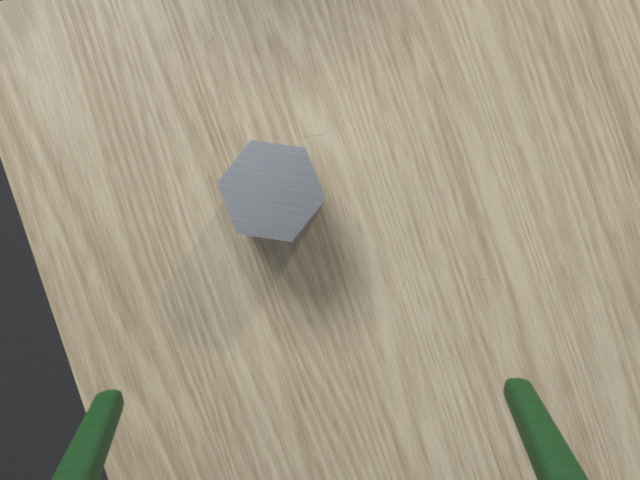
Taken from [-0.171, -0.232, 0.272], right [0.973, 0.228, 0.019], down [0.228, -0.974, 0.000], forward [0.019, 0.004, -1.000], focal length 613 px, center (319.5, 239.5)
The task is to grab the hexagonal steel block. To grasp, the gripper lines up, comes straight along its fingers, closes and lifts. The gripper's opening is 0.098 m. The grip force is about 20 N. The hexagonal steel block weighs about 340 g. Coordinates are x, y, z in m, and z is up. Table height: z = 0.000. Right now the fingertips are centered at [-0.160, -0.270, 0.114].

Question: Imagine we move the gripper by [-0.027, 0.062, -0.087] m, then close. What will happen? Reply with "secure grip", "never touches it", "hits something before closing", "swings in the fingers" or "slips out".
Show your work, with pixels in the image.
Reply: Open fingertips: [157, 174] and [403, 168]
Their height above the table: 0.027 m
Way in: clear.
The fingers overlap it by 0.015 m from their tips.
Width at the pads: 0.039 m
Once gripped, the pads press on it about 10° from head-on.
Weight: about 340 g
Center of mass: [274, 194]
The pads can hold that.
Answer: secure grip
